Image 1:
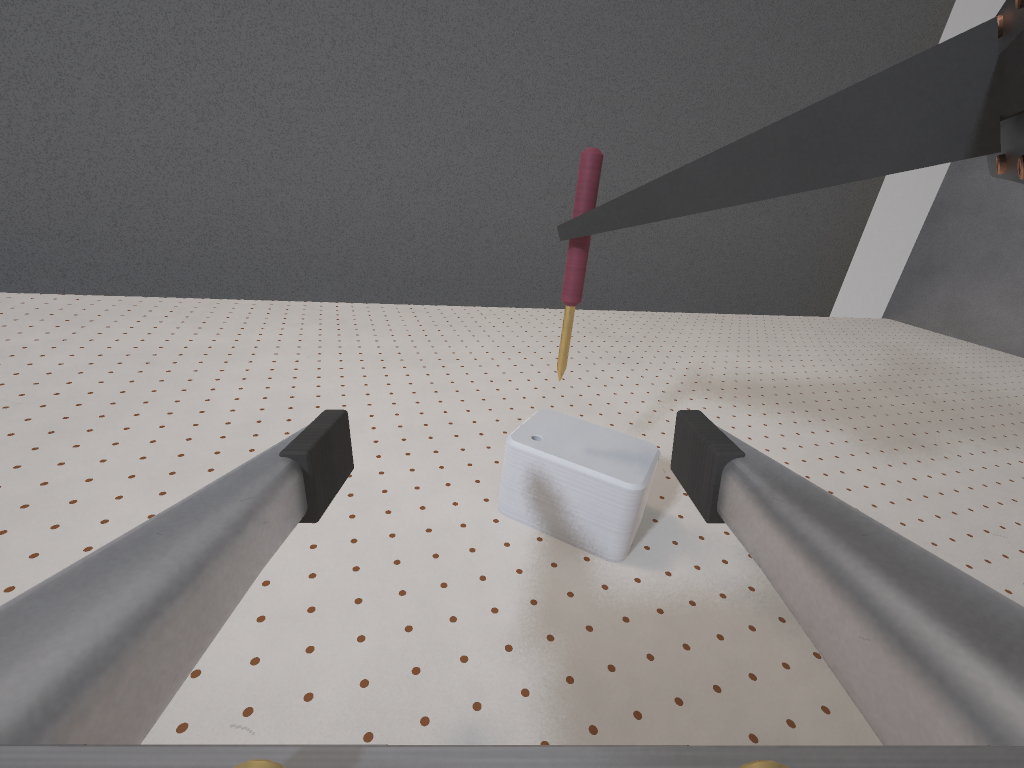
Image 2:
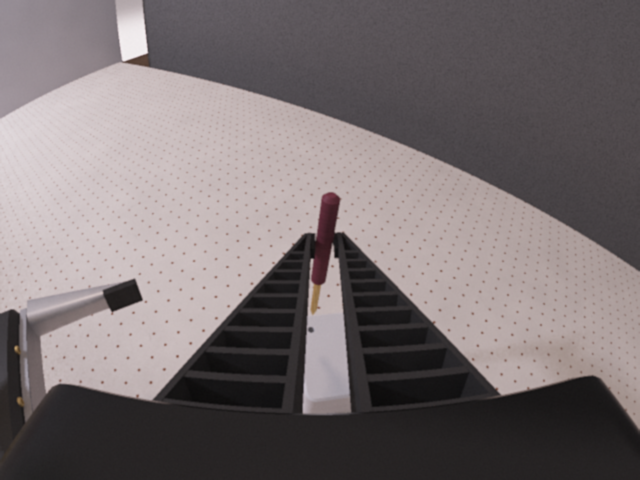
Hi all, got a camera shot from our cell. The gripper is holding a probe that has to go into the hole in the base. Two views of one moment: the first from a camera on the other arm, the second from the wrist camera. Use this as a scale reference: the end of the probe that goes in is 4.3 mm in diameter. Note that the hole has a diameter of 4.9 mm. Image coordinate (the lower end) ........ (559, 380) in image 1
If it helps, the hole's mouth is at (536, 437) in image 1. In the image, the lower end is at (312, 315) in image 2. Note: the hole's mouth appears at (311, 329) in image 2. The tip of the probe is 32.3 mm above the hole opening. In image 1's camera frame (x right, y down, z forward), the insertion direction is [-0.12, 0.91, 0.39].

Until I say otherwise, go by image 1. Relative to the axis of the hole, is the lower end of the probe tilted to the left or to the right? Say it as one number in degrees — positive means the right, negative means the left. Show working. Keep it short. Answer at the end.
Lower end at (559, 380)
50 mm back along its center line: (576, 264)
If it were straight, that would be at (579, 265)
The difference has a component of 3.6 px to the left
At about 2.53 px/mm, that's 3.6 / 2.53 = 1.4 mm
Its top leans asin(1.4 / 50) = 2° that way, so its lower end points to the right
So: 2
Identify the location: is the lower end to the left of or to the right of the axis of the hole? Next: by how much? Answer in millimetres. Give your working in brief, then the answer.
Lower end at (559, 380), hole at (536, 437)
Gap along the axis ≈ 32.3 mm
Pushed straight in, it lands at (548, 444)
Its miss has a component of 12.4 px to the right
Scale that way ≈ 2.14 px/mm
Offset = 12.4 / 2.14 = 5.8 mm
So: 5.8 mm right
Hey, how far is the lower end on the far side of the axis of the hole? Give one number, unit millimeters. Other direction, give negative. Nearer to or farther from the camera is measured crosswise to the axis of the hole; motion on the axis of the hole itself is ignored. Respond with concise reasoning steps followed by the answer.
Image 1: lower end at (559, 380), hole at (536, 437)
Image 2: lower end at (312, 315), hole at (311, 329)
Let g be the gap along the axis, d the offset away from image 1's camera, and s the offset to the right in image 1
s ≈ 5.8 mm
In image 1 it looks 26.0 mm out along the axis: 0.87 g + 0.49 d - 0.01 s = 26.0
In image 2 it looks -0.3 mm across the axis (right is positive): 0.83 d + 0.56 s = -0.3
Solving: g = 32.4 mm, d = -4.3 mm
So: -4.3
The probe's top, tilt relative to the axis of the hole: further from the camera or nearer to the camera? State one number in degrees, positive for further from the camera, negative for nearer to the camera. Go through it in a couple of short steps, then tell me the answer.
If it were straight, the probe would be seen about 68° from end-on
It's seen about 70° from end-on
Its top leans 70 - 68 = 2° further from the camera, so its lower end points nearer to the camera
So: 2
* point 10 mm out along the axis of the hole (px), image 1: (539, 419)
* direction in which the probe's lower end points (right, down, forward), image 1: [-0.10, 0.93, 0.36]
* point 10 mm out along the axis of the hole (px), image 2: (312, 322)
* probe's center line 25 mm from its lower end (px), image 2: (316, 291)
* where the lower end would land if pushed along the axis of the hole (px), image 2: (309, 338)
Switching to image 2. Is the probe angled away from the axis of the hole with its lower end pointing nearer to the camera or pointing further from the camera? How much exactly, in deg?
3° nearer
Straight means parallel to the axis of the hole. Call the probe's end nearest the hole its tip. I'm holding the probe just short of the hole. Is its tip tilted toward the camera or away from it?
Toward the camera.
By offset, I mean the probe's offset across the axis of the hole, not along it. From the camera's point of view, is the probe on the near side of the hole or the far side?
The near side.
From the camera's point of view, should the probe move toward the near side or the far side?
Toward the far side.
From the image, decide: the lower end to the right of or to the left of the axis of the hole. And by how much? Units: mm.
0.3 mm left
